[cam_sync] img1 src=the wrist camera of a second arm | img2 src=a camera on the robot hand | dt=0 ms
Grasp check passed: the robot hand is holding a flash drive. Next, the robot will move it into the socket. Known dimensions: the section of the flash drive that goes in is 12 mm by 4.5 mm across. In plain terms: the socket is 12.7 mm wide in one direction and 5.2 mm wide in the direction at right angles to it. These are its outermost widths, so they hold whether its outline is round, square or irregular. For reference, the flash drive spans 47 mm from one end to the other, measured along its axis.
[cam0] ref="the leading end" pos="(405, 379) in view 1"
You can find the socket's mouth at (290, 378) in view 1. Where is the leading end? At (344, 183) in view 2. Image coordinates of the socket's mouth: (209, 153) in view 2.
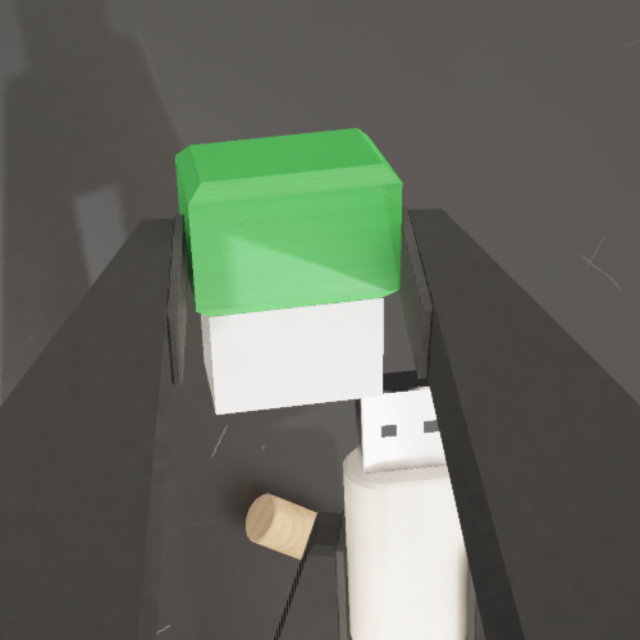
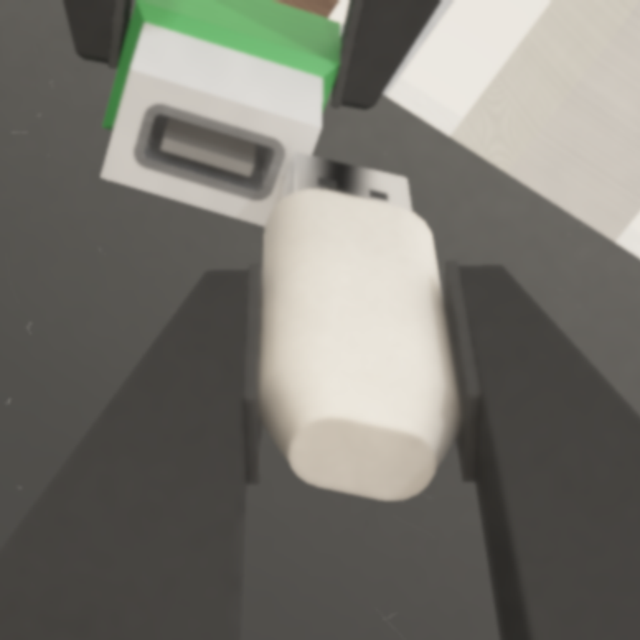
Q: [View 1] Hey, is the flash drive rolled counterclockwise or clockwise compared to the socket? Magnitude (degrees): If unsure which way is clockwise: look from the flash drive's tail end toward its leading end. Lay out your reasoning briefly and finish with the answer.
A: Across its leading end, its midline runs from (357, 384) to (454, 374)
Matched to the socket, that would run from (357, 386) to (454, 373)
So it's rolled about 3° counterclockwise
Answer: 3 degrees counterclockwise
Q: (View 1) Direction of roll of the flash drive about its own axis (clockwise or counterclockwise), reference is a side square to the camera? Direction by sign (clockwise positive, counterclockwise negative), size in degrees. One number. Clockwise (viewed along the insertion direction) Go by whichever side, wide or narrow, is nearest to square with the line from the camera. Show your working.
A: Across its leading end, its midline runs from (357, 384) to (454, 374)
Square to the camera, that would run from (356, 379) to (456, 379)
So it's rolled about 12° clockwise
Answer: 12
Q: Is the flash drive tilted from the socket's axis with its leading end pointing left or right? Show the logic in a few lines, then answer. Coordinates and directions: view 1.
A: Leading end at (405, 379)
30 mm back along its center line: (407, 569)
If it were straight, that would be at (401, 569)
The difference has a component of 6.0 px right
At about 7.56 px/mm, that's 6.0 / 7.56 = 0.8 mm
Its tail end leans asin(0.8 / 30) = 2° that way, so its leading end points left
Answer: left
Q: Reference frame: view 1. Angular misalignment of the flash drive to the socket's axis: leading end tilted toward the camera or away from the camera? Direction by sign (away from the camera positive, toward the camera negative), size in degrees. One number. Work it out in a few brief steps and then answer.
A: Leading end at (405, 379)
30 mm back along its center line: (407, 569)
If it were straight, that would be at (401, 569)
The difference has a component of 0.9 px away from the camera
At about 4.97 px/mm, that's 0.9 / 4.97 = 0.2 mm
Its tail end leans asin(0.2 / 30) = 0° that way
Answer: 0
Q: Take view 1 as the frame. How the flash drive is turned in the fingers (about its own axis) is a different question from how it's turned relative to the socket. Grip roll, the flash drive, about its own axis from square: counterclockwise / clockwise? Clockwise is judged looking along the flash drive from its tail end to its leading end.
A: clockwise
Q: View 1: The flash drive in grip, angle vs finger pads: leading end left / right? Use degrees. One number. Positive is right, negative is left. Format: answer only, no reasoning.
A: 0
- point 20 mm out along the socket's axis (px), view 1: (294, 509)
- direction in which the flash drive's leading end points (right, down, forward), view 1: [-0.10, -0.88, -0.47]
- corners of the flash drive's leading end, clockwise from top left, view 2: (293, 150), (408, 177), (394, 215), (281, 189)
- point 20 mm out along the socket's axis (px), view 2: (193, 246)
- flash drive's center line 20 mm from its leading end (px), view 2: (351, 282)
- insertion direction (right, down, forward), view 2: [0.06, -0.57, 0.82]
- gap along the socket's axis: 1.0 mm
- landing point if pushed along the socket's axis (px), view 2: (344, 178)
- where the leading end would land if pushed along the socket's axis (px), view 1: (406, 372)
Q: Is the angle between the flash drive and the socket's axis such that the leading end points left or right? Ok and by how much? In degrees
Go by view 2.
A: 2 degrees left
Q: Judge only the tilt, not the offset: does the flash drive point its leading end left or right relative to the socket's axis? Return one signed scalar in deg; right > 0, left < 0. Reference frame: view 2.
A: -2
